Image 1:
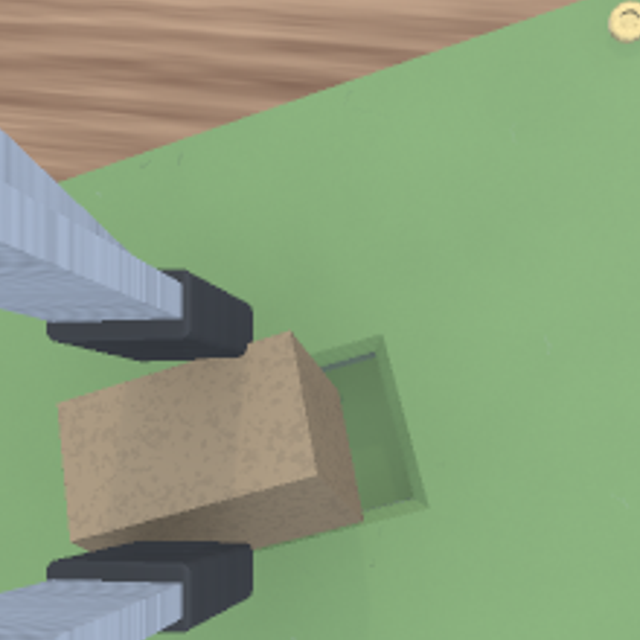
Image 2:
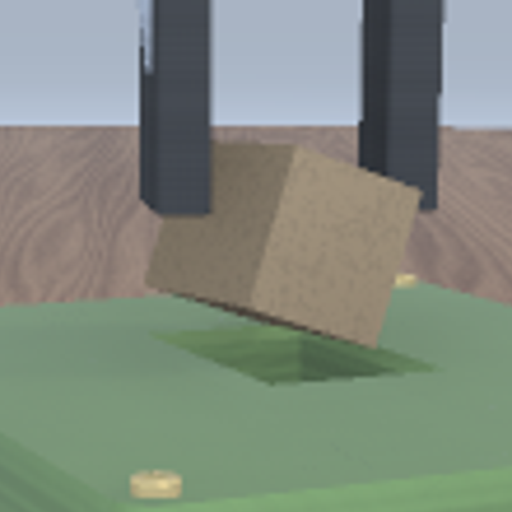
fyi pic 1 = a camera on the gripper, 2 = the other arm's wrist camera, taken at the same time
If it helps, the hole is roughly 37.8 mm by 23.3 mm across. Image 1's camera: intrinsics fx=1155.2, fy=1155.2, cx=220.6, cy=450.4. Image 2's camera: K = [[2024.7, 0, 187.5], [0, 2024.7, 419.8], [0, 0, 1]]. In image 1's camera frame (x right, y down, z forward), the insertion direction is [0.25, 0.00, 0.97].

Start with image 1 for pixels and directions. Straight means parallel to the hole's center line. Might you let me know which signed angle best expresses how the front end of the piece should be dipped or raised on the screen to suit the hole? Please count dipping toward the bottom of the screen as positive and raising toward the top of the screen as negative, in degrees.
-18.0°

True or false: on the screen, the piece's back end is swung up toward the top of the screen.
True

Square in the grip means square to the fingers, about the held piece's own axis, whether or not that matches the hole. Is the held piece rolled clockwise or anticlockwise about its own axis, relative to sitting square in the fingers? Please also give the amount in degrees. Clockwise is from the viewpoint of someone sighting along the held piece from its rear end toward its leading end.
16.0° anticlockwise

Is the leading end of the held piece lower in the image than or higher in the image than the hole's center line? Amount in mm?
4.4 mm lower

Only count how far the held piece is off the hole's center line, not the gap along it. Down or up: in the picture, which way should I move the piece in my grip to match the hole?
up

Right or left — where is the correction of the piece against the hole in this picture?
Right

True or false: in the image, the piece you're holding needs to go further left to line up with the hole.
False

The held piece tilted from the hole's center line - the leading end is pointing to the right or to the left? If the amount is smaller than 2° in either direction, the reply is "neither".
right

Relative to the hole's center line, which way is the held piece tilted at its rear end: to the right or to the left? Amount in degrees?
7.8° left
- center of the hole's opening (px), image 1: (274, 456)
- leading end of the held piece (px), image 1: (239, 485)
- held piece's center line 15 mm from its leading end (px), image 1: (202, 455)
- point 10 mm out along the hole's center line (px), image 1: (260, 456)
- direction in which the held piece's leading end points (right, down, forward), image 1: [0.37, 0.31, 0.88]
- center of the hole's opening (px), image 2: (290, 351)
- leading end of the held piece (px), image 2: (254, 315)
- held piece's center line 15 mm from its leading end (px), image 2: (284, 216)
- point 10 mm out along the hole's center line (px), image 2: (291, 282)
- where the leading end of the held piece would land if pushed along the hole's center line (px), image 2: (254, 346)
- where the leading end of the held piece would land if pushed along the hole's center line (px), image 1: (246, 484)

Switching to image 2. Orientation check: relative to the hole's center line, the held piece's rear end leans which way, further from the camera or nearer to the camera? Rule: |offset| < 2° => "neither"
further

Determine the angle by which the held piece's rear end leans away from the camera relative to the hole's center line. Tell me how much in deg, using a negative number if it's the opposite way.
11.8
